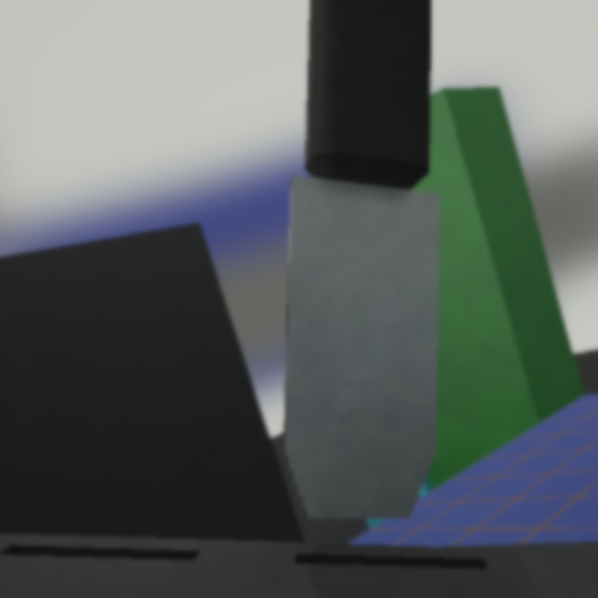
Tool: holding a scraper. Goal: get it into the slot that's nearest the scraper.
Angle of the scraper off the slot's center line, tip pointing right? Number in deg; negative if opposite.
1
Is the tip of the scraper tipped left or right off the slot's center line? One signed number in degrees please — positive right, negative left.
1
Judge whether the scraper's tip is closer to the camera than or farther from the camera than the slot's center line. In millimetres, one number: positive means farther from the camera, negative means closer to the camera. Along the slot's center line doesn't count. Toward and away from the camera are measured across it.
9.6
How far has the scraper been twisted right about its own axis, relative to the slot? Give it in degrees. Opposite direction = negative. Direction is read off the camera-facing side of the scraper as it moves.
18
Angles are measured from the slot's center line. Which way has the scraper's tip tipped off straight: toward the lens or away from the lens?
Toward the lens, by 11°.
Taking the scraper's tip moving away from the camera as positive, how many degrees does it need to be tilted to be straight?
11°
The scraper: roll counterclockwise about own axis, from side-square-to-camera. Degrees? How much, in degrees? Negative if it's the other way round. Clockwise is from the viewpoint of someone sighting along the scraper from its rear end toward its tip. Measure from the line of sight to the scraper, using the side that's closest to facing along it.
17
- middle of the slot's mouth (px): [390, 561]
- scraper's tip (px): [359, 518]
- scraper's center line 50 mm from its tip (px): [368, 108]
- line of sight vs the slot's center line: 71°
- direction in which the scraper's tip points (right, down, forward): [-0.02, 1.00, -0.08]
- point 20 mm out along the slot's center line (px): [397, 374]
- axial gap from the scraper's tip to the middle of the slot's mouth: 1.8 mm
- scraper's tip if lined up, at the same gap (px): [391, 544]
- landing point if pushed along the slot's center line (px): [359, 533]
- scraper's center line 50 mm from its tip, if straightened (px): [371, 79]
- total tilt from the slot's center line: 11°
